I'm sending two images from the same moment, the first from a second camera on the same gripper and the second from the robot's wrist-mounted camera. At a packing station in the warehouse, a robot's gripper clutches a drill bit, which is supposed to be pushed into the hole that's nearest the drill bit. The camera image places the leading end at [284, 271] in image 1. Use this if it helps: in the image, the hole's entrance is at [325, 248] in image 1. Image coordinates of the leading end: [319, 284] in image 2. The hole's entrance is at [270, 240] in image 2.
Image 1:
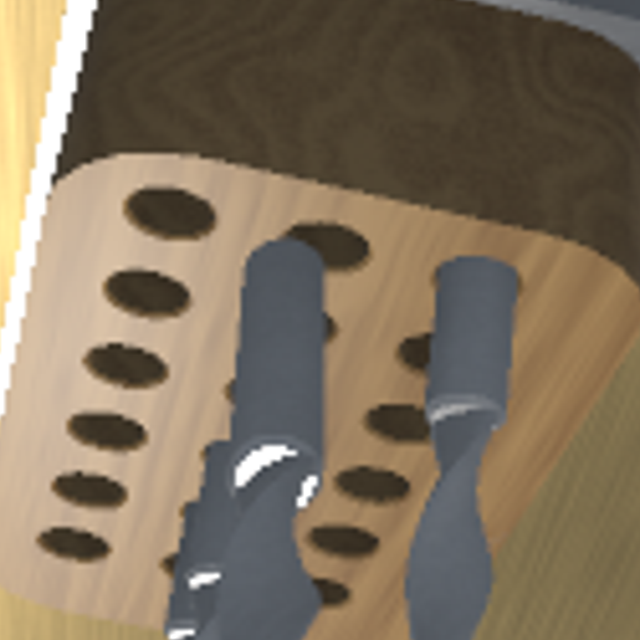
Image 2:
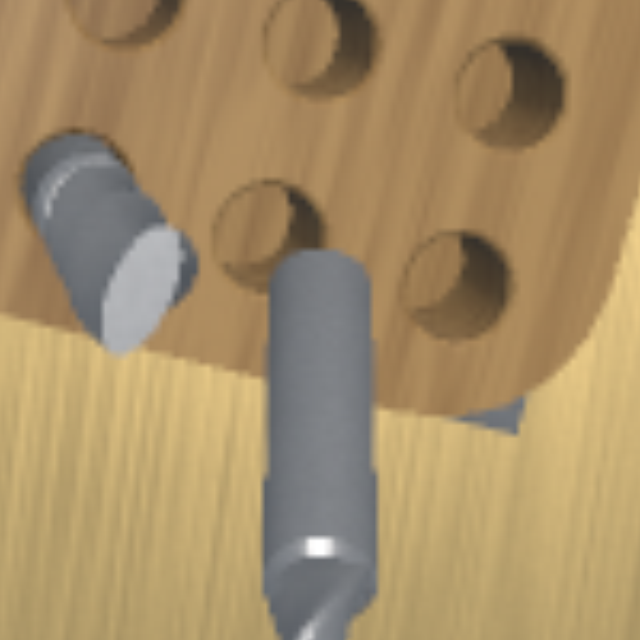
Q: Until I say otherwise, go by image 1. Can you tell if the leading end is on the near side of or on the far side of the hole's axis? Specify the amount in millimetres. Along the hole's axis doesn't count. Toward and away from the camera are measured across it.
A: 2.1 mm to the near side

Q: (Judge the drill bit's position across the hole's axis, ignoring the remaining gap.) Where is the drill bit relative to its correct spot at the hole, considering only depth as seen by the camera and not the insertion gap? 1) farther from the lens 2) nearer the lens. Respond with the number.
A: 2

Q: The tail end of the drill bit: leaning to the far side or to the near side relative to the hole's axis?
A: near side

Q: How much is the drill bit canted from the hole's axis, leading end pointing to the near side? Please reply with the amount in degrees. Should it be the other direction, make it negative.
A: -29

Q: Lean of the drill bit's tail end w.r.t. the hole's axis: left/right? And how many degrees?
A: 3° right

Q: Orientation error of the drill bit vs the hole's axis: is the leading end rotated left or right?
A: left

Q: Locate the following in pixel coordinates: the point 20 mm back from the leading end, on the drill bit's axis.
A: [278, 400]

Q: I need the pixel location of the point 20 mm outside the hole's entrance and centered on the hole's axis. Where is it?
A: [294, 458]

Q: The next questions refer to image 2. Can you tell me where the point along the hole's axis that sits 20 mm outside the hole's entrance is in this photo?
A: [313, 277]

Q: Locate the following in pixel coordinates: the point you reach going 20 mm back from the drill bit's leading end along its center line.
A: [319, 475]

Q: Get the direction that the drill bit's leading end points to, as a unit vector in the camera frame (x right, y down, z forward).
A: [0.00, -0.66, 0.75]

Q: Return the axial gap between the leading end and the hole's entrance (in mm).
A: 4.1

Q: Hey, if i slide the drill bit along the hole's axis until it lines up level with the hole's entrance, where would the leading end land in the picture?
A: [311, 276]

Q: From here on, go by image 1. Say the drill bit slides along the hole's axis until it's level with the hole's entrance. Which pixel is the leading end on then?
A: [291, 229]
